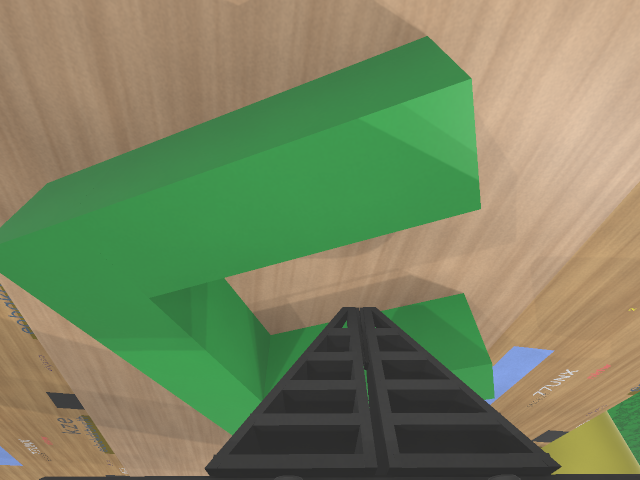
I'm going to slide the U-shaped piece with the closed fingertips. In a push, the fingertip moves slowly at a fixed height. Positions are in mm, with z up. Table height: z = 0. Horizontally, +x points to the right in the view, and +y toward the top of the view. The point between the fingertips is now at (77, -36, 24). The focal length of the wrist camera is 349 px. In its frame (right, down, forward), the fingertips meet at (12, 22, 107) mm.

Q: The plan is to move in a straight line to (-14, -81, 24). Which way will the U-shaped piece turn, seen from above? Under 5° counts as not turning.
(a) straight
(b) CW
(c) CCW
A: a
